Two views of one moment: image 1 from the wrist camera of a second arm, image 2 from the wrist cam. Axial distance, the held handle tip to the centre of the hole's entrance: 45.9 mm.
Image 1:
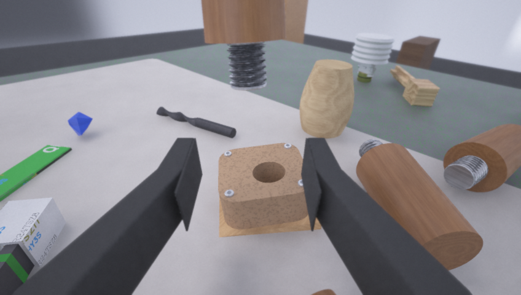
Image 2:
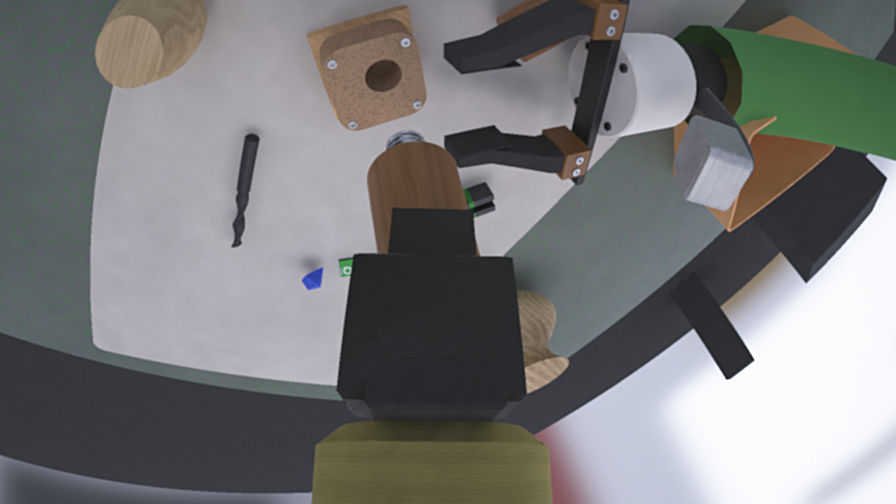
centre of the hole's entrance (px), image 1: [268, 171]
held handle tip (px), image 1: [248, 86]
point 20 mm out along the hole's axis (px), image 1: [266, 139]
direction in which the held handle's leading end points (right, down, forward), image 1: [0.05, 0.90, 0.44]
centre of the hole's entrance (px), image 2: [383, 76]
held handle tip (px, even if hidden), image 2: [406, 146]
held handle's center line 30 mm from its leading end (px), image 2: [417, 201]
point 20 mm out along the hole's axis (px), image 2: [393, 97]
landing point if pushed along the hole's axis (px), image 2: [381, 87]
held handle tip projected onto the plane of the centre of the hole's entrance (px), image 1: [257, 170]

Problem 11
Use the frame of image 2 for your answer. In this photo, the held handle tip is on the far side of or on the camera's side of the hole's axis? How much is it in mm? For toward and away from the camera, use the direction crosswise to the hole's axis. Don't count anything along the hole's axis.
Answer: far side, 5.5 mm

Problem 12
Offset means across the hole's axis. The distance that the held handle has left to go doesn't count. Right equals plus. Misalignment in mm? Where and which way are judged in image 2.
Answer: -2.9 mm

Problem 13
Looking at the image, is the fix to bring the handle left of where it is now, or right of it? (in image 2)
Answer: The fix is to bring it right.

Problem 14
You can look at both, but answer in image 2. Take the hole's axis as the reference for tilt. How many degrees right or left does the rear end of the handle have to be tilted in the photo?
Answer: 7° right.

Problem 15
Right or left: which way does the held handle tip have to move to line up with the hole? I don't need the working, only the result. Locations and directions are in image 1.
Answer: right

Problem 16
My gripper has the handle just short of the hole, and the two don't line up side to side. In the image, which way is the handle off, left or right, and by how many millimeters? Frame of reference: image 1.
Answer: Left, 6.0 mm
